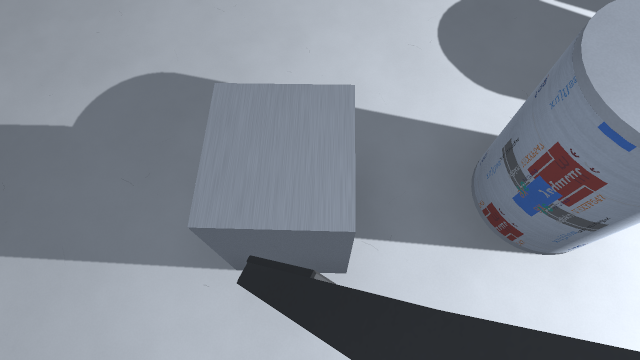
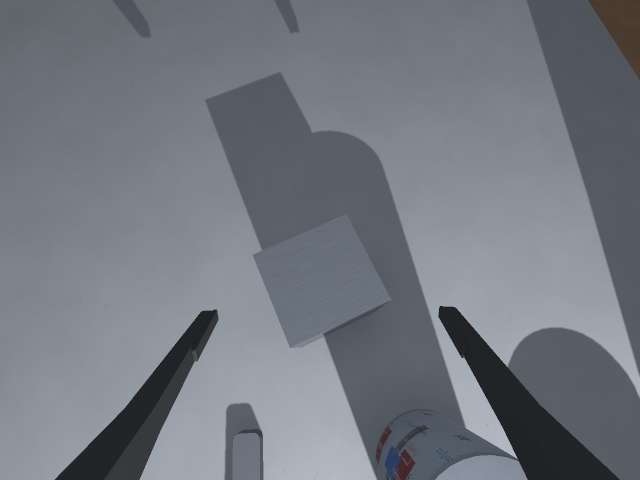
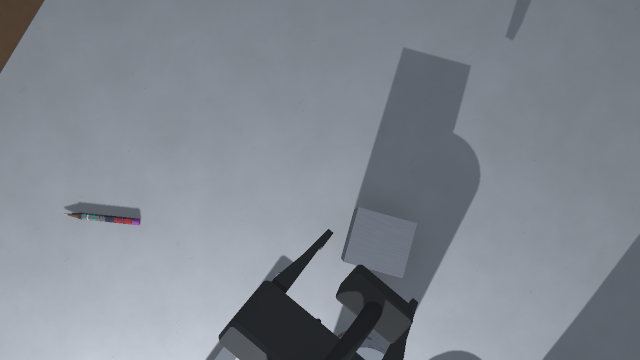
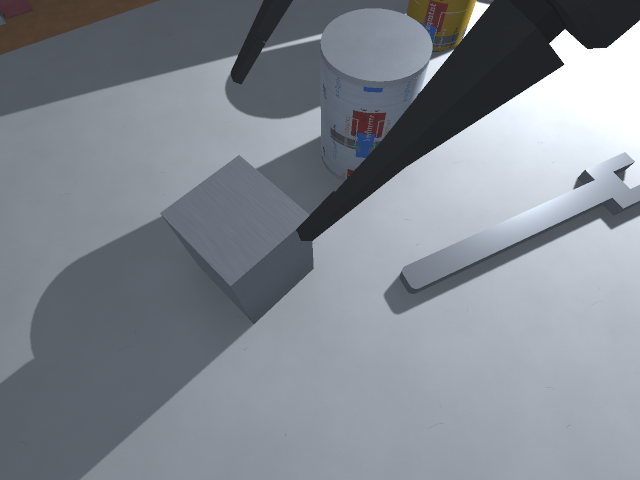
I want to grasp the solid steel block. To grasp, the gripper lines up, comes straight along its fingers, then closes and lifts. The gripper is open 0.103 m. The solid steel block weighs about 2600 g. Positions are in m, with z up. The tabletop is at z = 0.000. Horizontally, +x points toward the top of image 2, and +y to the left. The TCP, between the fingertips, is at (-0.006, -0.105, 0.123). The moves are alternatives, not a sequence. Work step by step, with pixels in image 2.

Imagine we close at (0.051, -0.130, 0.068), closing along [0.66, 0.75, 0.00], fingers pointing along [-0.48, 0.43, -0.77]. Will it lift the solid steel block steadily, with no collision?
Open fingertips: (307, 191) and (425, 285)
Their height above the table: 0.068 m
Way in: clear.
The fingers overlap it by 0.003 m from their tips.
They meet a corner or a slope.
That's too steep for friction to hold.
Answer: No.

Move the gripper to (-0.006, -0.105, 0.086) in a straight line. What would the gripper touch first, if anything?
Path of the gripper's tip: (327, 312) to (327, 319)
Height above the table: 0.123 m to 0.086 m
Nothing is in the way.
Answer: Nothing
